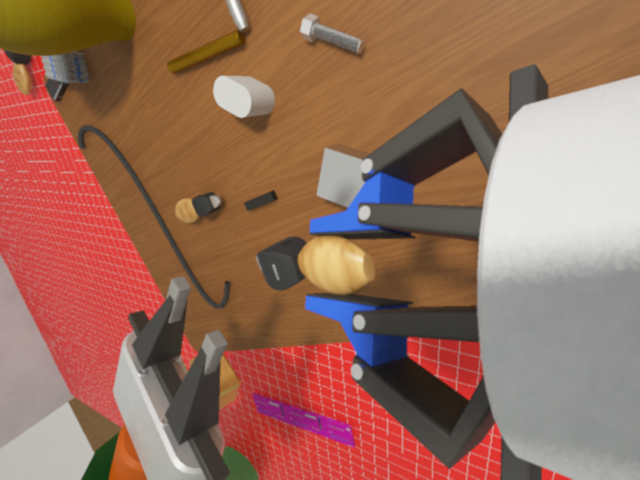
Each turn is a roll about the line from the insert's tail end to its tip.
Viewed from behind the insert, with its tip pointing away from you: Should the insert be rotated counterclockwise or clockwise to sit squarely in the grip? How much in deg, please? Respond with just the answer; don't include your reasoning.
clockwise, 27 degrees
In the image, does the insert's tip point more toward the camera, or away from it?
away
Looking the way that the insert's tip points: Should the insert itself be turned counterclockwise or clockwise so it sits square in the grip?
clockwise
